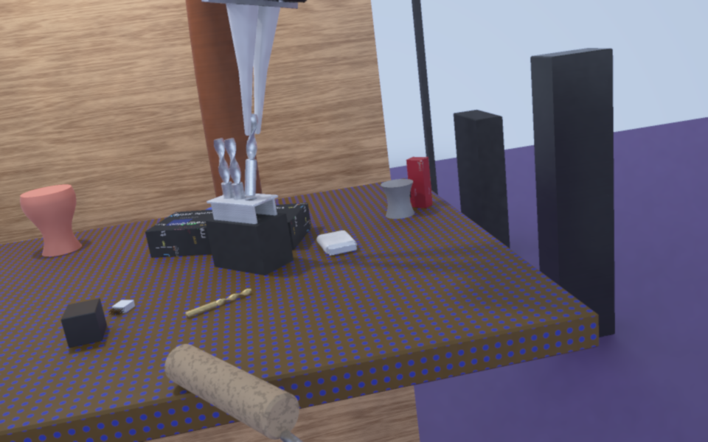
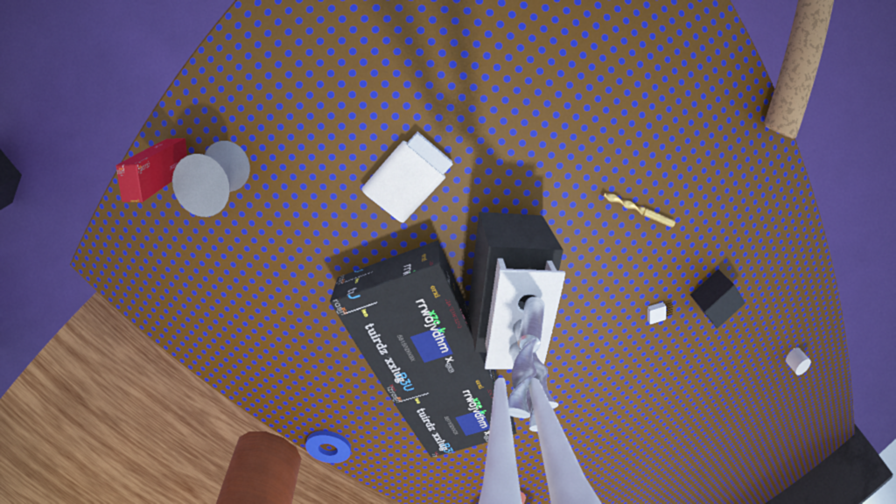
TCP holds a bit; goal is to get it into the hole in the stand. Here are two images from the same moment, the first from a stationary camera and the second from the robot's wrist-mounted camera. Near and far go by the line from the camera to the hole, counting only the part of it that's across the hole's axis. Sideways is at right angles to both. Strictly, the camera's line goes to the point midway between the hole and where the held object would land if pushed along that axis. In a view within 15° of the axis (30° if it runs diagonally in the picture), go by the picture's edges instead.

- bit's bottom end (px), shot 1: [250, 196]
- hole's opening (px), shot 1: [251, 198]
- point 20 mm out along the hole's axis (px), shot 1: [247, 180]
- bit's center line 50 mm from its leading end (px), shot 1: [251, 146]
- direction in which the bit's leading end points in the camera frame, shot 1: [-0.04, 1.00, 0.05]
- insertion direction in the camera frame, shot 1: [0.12, 0.95, 0.29]
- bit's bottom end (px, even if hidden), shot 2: [535, 304]
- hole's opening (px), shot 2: [528, 303]
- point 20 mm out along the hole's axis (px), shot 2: [535, 324]
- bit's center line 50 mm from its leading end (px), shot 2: [526, 362]
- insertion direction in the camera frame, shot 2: [-0.05, -0.45, 0.89]
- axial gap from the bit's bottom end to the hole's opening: 4.0 mm
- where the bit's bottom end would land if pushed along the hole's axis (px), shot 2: [533, 300]
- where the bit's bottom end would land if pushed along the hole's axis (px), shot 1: [250, 199]
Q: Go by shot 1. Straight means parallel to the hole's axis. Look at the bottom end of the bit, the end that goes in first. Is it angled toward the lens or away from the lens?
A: toward
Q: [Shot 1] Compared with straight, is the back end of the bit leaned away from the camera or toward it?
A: Away from the camera
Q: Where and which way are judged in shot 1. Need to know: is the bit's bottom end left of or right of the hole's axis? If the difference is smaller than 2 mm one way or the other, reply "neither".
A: neither
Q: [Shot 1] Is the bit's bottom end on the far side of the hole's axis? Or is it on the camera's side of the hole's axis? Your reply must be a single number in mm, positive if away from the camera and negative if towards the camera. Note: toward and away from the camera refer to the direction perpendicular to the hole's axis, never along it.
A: -3.5
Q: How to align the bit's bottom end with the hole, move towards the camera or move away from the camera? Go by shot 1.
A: away
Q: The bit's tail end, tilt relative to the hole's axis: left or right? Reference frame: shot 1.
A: right
